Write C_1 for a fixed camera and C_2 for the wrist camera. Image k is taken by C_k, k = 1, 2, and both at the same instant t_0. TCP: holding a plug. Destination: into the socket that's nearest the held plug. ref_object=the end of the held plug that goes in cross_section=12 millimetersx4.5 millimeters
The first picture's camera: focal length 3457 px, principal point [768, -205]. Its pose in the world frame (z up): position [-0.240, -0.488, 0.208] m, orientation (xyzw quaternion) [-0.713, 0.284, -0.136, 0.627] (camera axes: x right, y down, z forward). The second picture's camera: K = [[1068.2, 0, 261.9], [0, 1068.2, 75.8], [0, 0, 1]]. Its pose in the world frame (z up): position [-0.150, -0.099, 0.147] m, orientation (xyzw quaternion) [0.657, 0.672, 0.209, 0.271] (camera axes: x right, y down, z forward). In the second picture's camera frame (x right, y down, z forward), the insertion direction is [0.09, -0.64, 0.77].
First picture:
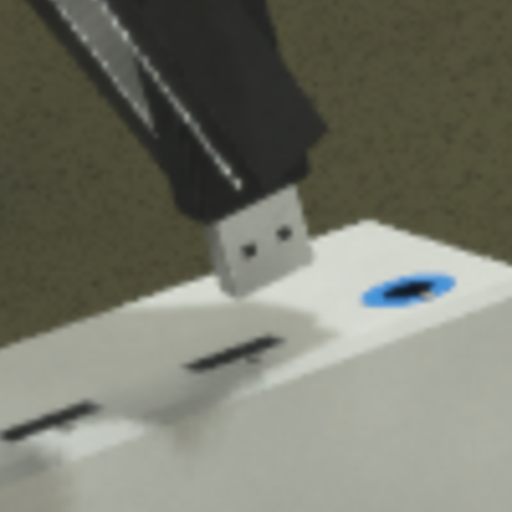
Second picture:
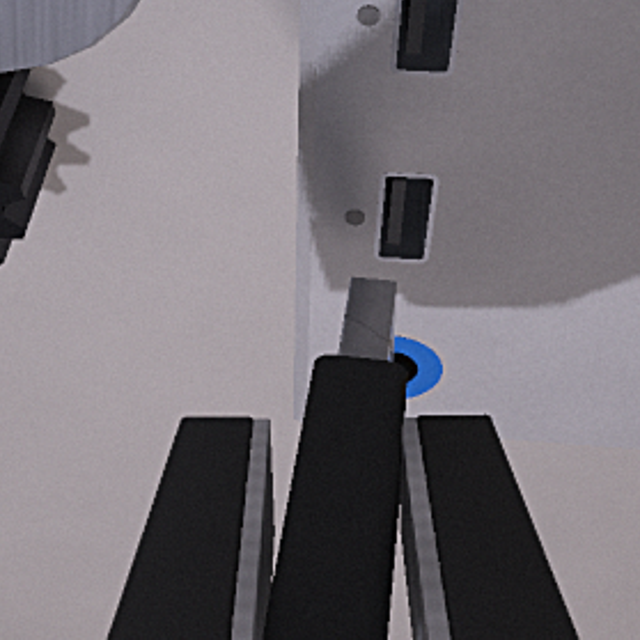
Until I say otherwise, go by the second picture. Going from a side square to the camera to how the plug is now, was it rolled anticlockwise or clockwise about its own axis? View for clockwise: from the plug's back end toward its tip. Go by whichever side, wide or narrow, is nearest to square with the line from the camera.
anticlockwise
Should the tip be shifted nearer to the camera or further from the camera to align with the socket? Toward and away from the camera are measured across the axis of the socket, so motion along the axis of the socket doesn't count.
nearer
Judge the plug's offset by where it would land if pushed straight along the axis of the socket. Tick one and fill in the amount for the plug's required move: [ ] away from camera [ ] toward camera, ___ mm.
Toward camera, 5.2 mm
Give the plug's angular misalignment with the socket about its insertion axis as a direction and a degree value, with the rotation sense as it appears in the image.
anticlockwise 3 deg
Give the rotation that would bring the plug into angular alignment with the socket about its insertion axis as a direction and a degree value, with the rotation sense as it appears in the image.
clockwise 3 deg
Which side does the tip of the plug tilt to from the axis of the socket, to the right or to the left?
right
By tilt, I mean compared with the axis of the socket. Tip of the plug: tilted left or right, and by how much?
Right by 5°
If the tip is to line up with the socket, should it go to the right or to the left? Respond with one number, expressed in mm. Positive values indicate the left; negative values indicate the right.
-3.3
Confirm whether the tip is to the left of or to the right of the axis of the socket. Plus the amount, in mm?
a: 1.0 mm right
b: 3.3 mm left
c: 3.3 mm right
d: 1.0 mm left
b
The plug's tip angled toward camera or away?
away
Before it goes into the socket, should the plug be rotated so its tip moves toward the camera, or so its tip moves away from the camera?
It should be rotated so its tip moves toward the camera.
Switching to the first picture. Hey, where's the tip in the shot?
[268, 277]
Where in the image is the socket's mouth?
[234, 354]
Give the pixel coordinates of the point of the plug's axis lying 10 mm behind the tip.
[249, 208]
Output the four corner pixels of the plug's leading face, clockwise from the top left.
[220, 293], [298, 253], [316, 261], [238, 302]
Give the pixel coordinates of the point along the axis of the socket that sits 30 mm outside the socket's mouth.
[189, 131]
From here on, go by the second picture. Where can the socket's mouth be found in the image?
[405, 219]
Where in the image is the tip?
[372, 321]
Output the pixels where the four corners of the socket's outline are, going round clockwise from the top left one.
[385, 175], [434, 178], [423, 259], [378, 256]
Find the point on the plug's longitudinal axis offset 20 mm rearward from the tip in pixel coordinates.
[349, 492]
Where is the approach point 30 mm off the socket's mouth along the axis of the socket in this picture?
[410, 489]
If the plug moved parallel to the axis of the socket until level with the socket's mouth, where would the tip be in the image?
[373, 251]
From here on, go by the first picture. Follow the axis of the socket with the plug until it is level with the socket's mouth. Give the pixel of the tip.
[281, 344]
